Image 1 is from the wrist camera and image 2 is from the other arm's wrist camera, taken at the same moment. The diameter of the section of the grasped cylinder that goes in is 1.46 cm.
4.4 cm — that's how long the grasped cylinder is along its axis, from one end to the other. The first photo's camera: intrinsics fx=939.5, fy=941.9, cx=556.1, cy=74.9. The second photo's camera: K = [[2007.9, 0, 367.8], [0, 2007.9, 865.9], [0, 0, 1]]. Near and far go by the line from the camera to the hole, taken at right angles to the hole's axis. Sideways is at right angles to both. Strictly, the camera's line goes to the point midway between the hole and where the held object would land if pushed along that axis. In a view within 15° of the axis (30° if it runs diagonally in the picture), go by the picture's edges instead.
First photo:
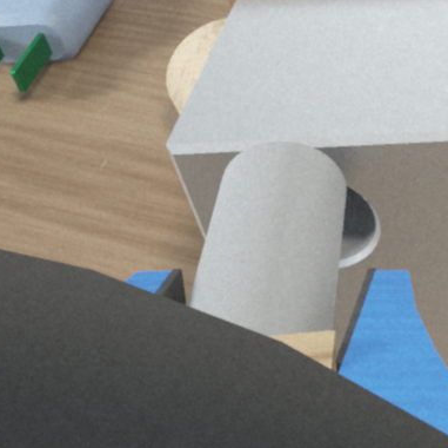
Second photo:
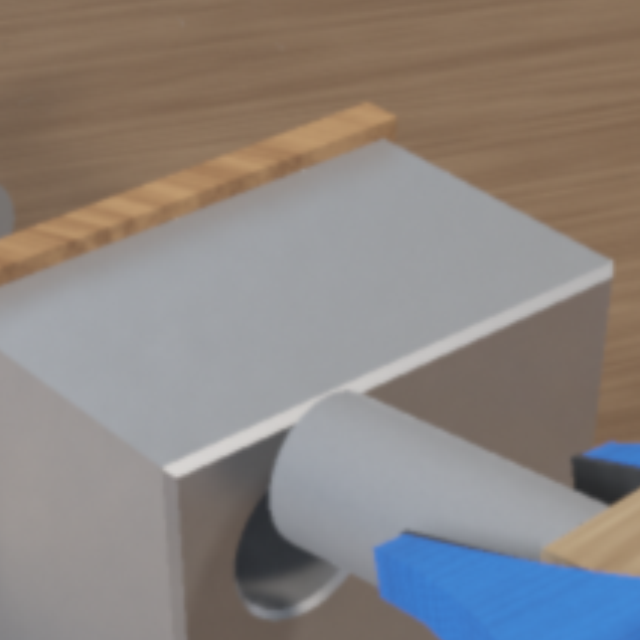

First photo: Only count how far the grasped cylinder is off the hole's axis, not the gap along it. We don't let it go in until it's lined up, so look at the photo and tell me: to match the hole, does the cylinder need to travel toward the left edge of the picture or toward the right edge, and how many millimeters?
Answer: Toward the right edge, 4.5 mm
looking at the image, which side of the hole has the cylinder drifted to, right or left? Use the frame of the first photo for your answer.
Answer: left
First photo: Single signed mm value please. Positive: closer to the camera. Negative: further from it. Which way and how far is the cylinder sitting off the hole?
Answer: 8.8
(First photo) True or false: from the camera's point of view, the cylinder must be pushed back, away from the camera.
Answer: True
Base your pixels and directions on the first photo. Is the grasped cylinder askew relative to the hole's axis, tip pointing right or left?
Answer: left
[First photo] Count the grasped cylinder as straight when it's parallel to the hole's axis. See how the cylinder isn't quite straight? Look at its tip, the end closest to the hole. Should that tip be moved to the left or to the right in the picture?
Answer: Right
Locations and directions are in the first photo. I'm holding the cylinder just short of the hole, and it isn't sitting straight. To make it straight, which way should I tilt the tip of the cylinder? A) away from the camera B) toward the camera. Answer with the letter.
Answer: B
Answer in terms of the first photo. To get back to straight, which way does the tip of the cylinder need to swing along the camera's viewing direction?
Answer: Toward the camera
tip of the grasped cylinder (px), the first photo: [284, 189]
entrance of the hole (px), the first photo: [313, 224]
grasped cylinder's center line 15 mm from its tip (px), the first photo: [267, 280]
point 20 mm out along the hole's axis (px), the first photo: [277, 353]
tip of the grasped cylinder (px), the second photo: [326, 468]
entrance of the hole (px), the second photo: [306, 538]
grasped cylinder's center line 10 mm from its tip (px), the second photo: [410, 509]
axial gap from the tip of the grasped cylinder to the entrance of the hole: 3.6 mm
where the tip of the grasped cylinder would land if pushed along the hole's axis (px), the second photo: [301, 451]
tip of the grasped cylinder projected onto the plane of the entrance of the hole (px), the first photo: [291, 168]
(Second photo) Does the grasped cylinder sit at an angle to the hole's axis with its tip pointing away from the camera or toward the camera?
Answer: toward
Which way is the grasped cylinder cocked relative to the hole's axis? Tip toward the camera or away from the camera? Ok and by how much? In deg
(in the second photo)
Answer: toward, 2.2°
